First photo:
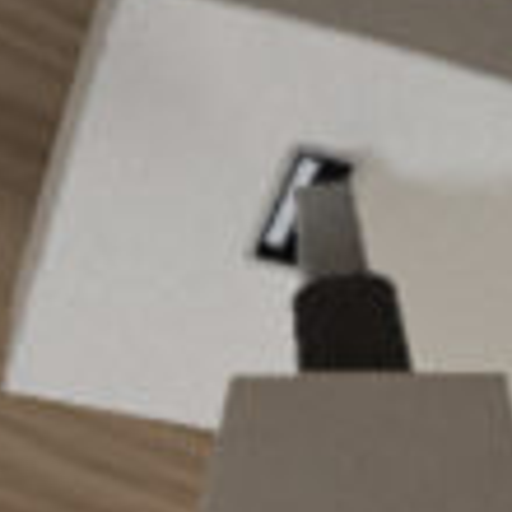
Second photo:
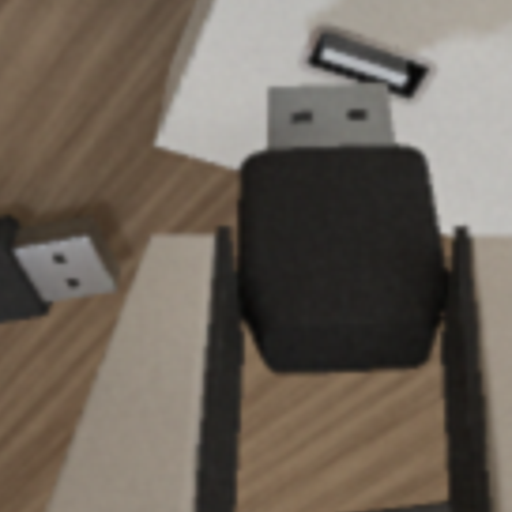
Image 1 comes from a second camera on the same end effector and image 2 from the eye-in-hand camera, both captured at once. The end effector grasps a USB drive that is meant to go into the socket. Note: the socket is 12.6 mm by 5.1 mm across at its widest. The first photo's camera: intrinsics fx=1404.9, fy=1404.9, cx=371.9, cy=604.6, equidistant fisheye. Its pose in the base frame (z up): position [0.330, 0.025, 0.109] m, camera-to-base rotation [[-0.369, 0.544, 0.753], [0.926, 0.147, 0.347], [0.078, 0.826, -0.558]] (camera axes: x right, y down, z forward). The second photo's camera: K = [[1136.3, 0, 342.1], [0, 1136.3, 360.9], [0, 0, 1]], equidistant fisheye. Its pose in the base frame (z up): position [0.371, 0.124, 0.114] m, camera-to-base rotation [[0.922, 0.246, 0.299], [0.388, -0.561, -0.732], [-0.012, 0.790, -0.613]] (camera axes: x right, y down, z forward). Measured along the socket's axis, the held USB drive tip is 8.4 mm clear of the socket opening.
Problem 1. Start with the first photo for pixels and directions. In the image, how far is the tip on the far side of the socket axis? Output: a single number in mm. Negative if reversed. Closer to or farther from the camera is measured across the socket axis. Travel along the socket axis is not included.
-4.2
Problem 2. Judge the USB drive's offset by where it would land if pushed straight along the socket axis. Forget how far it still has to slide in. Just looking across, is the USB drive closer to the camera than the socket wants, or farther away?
closer
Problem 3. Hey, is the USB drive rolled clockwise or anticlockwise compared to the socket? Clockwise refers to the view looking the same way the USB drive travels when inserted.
anticlockwise
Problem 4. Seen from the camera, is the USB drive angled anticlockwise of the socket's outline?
Yes
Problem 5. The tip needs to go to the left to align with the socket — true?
yes
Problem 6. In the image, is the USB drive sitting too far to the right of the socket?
Yes
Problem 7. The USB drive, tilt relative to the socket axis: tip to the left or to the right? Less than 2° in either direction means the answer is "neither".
left
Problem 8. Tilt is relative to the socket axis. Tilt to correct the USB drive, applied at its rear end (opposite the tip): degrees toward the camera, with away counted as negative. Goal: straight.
4°
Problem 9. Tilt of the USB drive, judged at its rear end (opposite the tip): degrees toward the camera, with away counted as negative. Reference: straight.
-4°
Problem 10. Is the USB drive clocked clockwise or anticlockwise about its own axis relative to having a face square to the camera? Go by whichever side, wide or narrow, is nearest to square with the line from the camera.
clockwise
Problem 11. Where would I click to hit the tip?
[325, 236]
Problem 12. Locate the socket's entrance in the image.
[301, 211]
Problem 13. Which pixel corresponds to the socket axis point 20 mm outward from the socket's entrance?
[313, 380]
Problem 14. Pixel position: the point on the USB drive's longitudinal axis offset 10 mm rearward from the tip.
[341, 329]
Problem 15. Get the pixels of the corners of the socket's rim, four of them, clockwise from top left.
[298, 149], [356, 164], [304, 269], [250, 257]
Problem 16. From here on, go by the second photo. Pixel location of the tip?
[327, 101]
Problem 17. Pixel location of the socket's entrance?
[368, 65]
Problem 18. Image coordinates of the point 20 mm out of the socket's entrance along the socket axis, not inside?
[368, 192]
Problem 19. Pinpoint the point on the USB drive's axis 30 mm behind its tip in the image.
[345, 314]
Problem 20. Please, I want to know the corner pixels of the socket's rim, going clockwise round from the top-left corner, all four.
[322, 29], [431, 67], [411, 100], [305, 64]
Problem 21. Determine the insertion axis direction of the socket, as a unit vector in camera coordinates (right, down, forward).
[0.01, -0.79, 0.61]
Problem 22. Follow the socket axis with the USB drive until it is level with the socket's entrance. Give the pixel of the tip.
[328, 52]
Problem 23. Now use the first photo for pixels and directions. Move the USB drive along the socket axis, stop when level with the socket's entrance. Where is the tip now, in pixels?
[319, 172]
